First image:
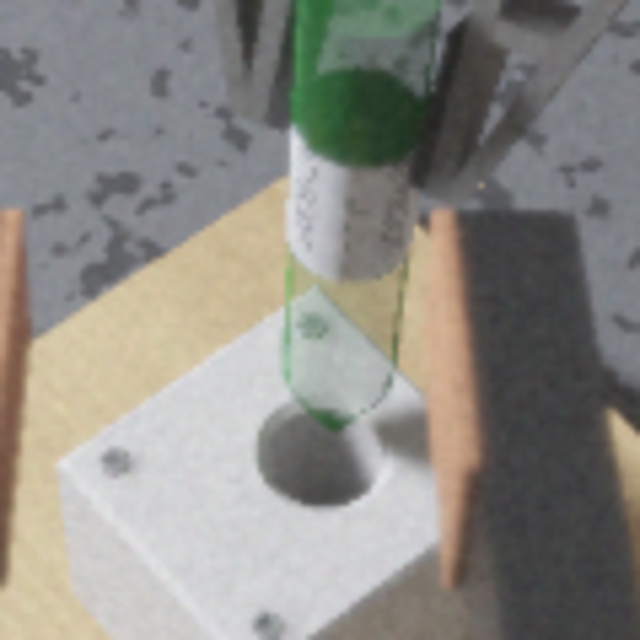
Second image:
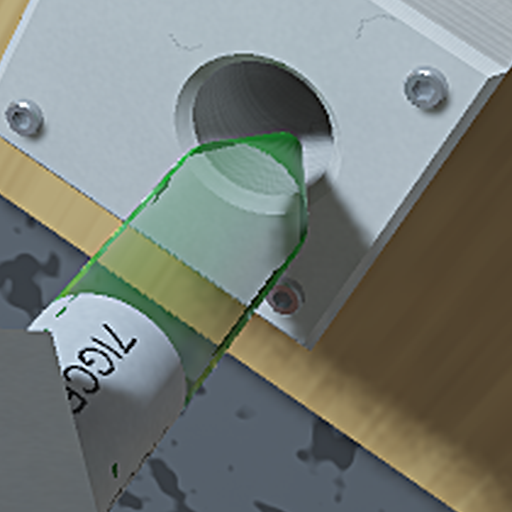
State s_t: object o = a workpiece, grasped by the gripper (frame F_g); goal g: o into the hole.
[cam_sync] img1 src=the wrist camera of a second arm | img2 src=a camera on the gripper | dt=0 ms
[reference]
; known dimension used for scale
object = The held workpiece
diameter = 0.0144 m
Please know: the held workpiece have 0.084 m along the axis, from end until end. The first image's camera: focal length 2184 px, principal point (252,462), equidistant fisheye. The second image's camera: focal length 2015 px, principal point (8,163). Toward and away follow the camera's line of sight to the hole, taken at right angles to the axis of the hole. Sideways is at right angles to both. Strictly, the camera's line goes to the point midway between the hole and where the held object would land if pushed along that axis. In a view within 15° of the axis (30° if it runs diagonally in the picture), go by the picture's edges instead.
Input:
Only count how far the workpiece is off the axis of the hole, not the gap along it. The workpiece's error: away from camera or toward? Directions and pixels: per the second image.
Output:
Toward the camera.
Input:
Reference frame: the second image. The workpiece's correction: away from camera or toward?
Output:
Away from the camera.
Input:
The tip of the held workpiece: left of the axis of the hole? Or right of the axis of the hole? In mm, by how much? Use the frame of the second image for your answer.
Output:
3.1 mm right
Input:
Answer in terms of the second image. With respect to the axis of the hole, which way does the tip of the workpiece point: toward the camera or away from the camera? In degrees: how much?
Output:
0.0 degrees
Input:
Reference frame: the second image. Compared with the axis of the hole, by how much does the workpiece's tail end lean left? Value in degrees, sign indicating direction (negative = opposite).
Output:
0.0
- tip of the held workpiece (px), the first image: (334,420)
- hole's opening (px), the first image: (324,452)
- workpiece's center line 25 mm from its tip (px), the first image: (343,313)
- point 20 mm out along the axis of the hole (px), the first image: (331,369)
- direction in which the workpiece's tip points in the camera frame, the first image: [-0.01, 0.50, 0.86]
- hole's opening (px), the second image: (256,135)
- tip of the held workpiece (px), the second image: (285,148)
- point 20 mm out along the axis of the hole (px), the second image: (178,228)
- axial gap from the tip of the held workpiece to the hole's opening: 1.9 mm
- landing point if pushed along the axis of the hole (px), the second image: (292,139)
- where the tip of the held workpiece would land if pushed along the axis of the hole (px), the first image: (333,428)
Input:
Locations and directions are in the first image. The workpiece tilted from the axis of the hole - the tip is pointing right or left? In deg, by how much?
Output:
0.0 degrees
